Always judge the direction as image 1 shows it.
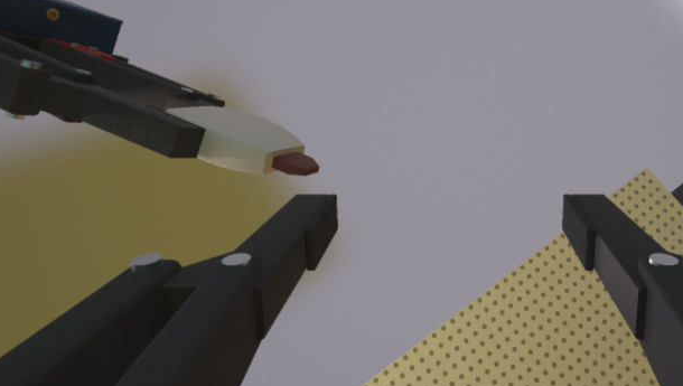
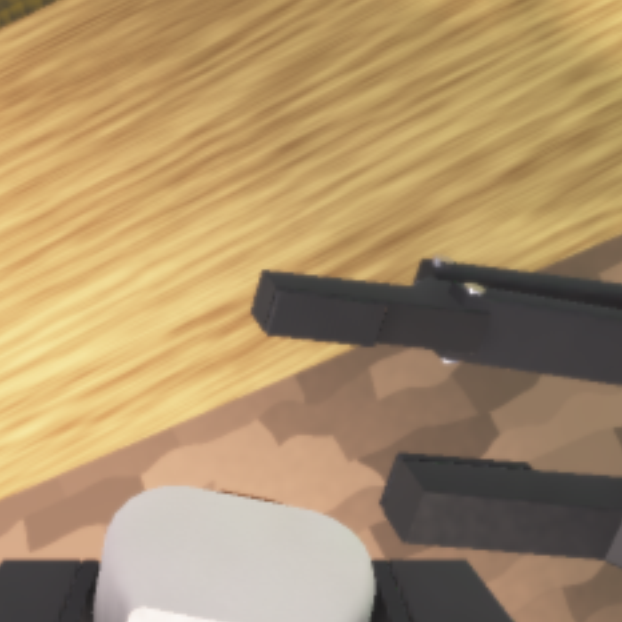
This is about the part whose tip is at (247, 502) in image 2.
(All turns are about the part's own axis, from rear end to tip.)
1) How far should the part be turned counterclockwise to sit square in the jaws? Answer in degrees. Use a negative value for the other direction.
-11
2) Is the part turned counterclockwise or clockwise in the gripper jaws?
Counterclockwise
